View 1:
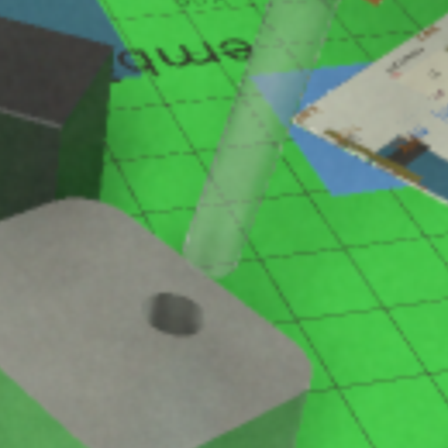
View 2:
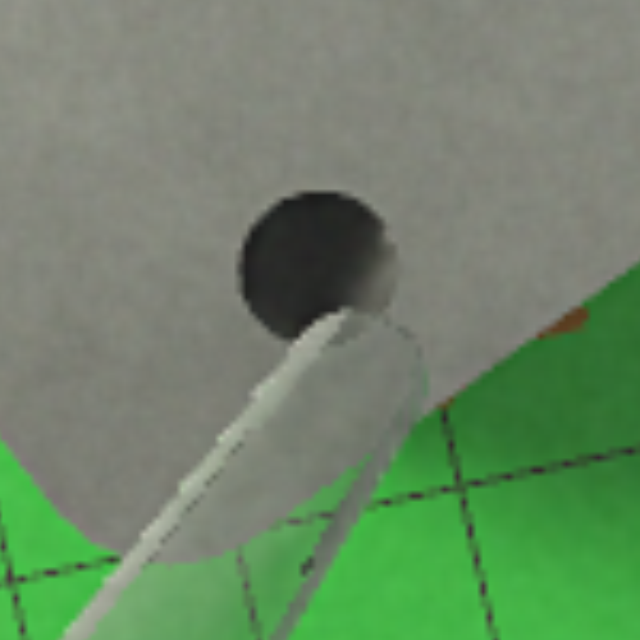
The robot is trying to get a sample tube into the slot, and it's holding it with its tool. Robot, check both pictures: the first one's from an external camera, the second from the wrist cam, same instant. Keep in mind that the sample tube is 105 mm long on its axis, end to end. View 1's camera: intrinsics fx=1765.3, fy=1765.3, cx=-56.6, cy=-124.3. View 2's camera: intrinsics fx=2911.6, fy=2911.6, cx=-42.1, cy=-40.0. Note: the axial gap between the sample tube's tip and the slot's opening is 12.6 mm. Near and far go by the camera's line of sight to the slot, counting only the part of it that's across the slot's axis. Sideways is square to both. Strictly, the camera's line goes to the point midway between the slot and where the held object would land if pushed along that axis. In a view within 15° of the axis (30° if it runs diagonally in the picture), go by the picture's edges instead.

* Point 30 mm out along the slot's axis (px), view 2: (372, 377)
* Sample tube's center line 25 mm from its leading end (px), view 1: (239, 175)
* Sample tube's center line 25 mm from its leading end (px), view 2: (291, 476)
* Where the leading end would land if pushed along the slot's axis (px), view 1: (197, 310)
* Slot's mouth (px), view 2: (318, 269)
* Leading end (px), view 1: (209, 256)
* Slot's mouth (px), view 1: (173, 314)
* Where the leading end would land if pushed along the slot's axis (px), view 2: (339, 329)

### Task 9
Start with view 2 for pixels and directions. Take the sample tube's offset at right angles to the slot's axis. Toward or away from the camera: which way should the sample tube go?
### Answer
Toward the camera

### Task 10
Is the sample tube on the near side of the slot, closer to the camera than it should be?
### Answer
No
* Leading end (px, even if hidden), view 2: (361, 374)
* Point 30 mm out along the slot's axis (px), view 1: (200, 182)

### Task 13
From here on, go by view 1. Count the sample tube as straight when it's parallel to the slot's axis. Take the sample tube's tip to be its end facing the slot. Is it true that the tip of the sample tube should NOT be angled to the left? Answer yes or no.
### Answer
yes

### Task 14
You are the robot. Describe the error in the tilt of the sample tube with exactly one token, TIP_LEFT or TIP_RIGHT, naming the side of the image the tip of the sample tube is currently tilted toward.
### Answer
TIP_LEFT

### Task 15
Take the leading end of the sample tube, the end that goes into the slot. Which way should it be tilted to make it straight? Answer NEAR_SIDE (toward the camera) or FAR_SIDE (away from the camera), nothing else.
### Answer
NEAR_SIDE

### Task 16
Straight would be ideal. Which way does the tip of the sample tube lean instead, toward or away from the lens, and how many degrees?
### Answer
Away from the lens, 18°
